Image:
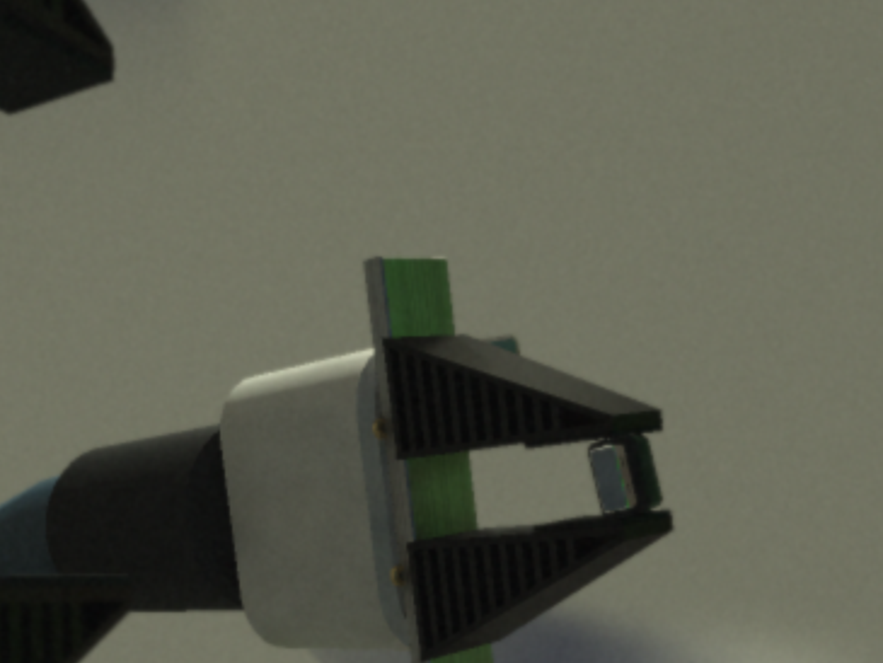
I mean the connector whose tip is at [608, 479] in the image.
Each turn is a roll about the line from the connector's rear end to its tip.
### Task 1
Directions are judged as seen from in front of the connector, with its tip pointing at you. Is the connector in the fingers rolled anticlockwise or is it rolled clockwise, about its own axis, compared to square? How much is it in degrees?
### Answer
Anticlockwise, 7°
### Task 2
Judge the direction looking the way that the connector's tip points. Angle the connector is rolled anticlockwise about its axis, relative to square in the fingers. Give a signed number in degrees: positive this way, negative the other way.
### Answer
-7
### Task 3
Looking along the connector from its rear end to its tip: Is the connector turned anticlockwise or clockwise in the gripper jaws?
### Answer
Clockwise
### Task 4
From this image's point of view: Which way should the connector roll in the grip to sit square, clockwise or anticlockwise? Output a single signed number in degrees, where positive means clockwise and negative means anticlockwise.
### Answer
7
